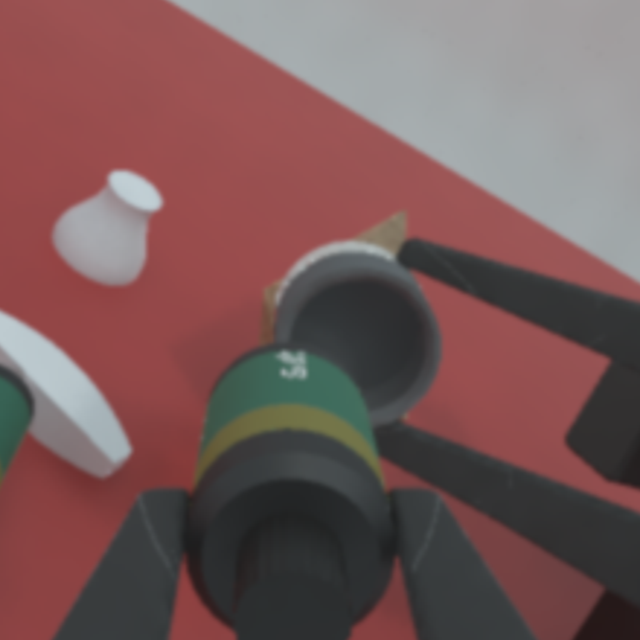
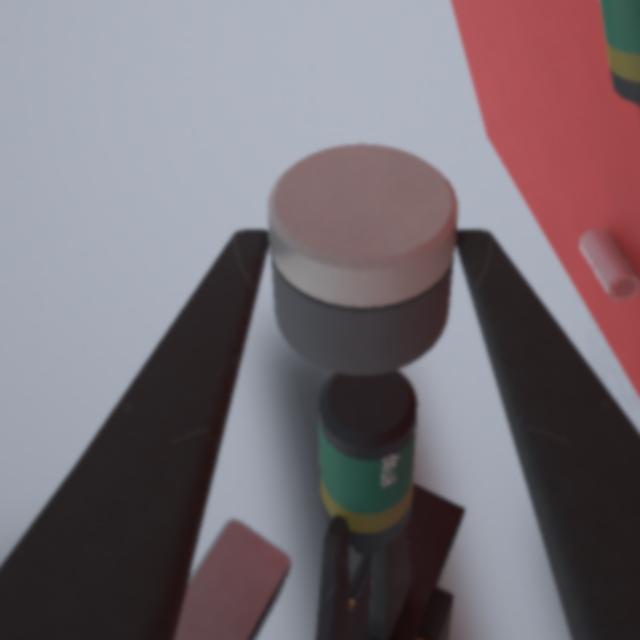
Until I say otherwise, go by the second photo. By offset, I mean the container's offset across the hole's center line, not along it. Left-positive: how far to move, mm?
1.6 mm

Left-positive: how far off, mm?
-1.6 mm

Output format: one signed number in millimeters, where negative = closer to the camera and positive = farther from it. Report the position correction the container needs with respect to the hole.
-14.7

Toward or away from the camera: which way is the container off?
Away from the camera
